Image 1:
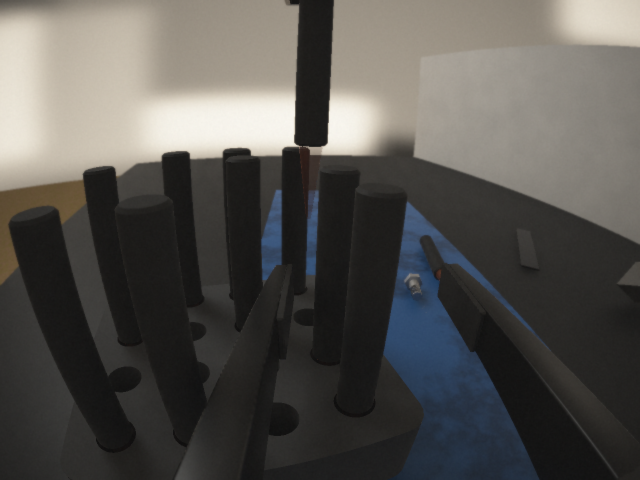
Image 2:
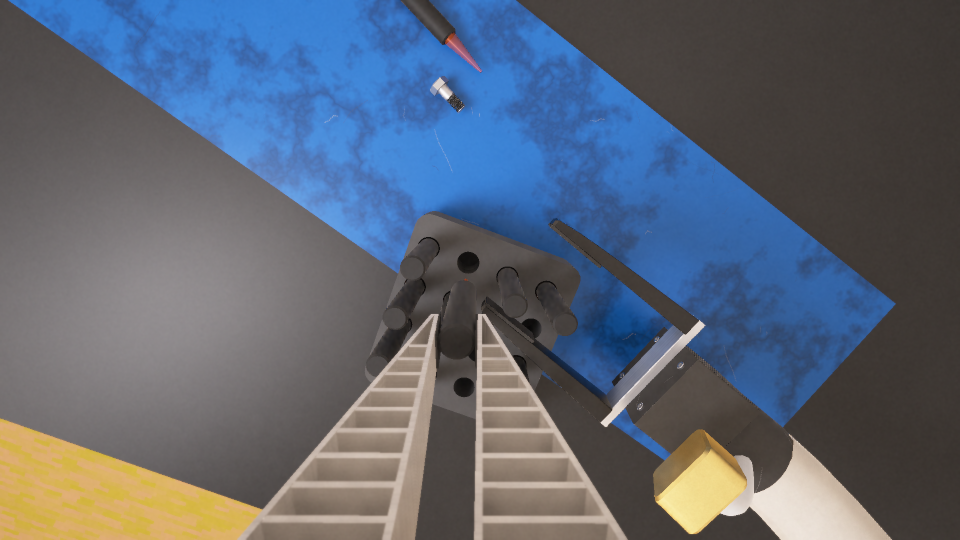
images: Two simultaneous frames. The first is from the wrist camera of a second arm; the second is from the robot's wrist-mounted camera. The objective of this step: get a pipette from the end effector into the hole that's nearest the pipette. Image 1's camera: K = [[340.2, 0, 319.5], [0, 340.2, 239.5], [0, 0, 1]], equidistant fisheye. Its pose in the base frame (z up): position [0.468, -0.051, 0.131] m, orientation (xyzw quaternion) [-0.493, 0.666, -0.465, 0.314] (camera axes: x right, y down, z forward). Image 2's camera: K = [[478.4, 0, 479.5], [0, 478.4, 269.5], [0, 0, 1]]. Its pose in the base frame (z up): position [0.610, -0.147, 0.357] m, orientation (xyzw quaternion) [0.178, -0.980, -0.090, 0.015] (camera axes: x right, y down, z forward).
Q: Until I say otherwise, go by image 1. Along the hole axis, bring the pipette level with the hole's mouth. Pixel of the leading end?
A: (305, 318)
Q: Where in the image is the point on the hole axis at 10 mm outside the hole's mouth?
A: (309, 299)
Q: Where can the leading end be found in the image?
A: (308, 218)
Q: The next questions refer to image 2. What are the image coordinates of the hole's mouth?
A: (468, 262)
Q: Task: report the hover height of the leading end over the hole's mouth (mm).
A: 51
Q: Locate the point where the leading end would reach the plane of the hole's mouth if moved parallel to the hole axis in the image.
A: (468, 265)
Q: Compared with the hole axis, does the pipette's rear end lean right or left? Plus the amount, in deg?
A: 0.0°
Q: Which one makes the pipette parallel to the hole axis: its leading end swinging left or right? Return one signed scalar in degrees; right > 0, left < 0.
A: 0.0
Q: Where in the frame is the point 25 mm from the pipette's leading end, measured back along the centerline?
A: (464, 290)
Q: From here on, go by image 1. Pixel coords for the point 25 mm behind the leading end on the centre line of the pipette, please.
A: (310, 159)
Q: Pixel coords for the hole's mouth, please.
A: (308, 316)
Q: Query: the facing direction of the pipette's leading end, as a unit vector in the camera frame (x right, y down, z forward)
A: [-0.04, 0.93, 0.37]
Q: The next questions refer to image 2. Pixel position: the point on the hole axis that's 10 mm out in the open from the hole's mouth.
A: (467, 265)
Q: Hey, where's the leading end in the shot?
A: (465, 280)
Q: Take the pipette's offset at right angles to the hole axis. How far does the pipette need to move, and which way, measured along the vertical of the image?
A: 2 mm toward the top
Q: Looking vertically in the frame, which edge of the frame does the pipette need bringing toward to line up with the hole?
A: The top edge
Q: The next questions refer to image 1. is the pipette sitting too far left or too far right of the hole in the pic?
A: too far left
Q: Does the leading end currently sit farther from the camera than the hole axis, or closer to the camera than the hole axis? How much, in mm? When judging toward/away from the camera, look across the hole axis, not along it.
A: 1 mm closer
